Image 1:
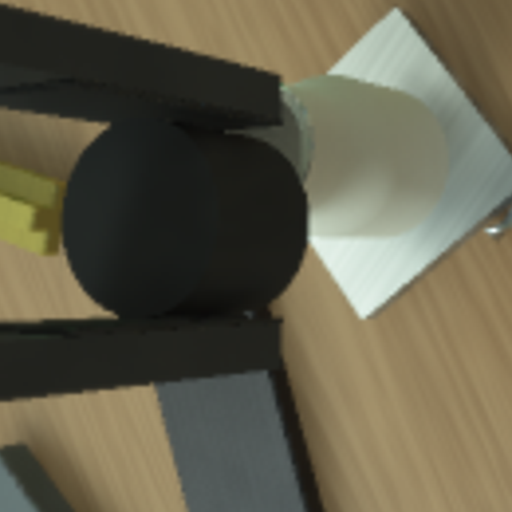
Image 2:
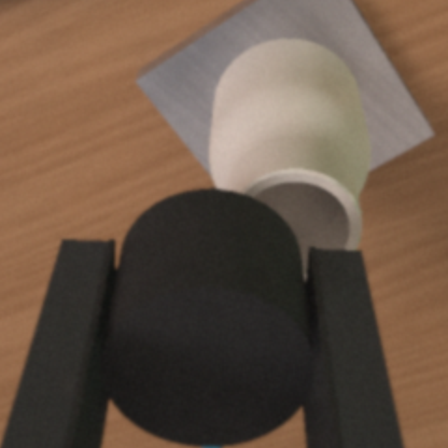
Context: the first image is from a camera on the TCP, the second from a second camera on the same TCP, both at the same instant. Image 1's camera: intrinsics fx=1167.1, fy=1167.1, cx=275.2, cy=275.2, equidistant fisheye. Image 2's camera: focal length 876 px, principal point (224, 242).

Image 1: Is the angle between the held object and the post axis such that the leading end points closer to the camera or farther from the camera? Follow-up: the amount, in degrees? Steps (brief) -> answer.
Leading end at (233, 224)
20 mm back along its center line: (143, 218)
If it were straight, that would be at (144, 223)
The difference has a component of 0.6 px farther from the camera
At about 6.25 px/mm, that's 0.6 / 6.25 = 0.1 mm
Its back end leans asin(0.1 / 20) = 0° that way
=> 0°
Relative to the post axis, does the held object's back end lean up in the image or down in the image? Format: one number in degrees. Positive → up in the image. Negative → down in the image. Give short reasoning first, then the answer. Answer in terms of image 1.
Leading end at (233, 224)
20 mm back along its center line: (143, 218)
If it were straight, that would be at (144, 223)
The difference has a component of 4.9 px up in the image
At about 7.97 px/mm, that's 4.9 / 7.97 = 0.6 mm
Its back end leans asin(0.6 / 20) = 2° that way, so its leading end points down in the image
=> 2
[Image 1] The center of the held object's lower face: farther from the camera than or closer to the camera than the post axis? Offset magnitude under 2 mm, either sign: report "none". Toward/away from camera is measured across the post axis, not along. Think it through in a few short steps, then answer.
Image 1: leading end at (233, 224), post at (254, 146)
Image 2: leading end at (210, 265), post at (293, 230)
Let g be the gap along the axis, d the offset away from image 1's camera, and s the offset downward in image 1
s ≈ 11.3 mm
In image 1 it looks 1.5 mm out along the axis: 0.55 g + 0.83 d - 0.05 s = 1.5
In image 2 it looks 4.2 mm out along the axis: 0.55 g - 0.81 d - 0.19 s = 4.2
Solving: g = 7.7 mm, d = -2.6 mm
=> Closer
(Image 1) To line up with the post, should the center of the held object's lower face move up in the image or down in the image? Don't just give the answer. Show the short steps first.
Leading end at (233, 224), post at (254, 146)
Gap along the axis ≈ 7.8 mm
Pushed straight on, it lands at (263, 225)
Its miss has a component of 77.8 px down in the image
Scale that way ≈ 6.87 px/mm
Offset = 77.8 / 6.87 = 11.3 mm
=> Up
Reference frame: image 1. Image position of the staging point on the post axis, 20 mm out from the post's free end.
(171, 136)
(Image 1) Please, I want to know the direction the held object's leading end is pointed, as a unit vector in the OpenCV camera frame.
[0.53, 0.01, 0.85]
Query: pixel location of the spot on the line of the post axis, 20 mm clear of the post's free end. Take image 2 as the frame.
(298, 317)
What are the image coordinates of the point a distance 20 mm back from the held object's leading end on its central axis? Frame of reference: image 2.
(208, 363)
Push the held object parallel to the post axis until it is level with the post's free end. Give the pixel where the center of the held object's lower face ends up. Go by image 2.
(213, 234)
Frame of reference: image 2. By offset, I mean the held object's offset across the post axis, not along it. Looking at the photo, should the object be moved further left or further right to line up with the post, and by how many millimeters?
Further right, 11.6 mm
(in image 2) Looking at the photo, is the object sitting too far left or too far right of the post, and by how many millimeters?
Too far left, 11.6 mm
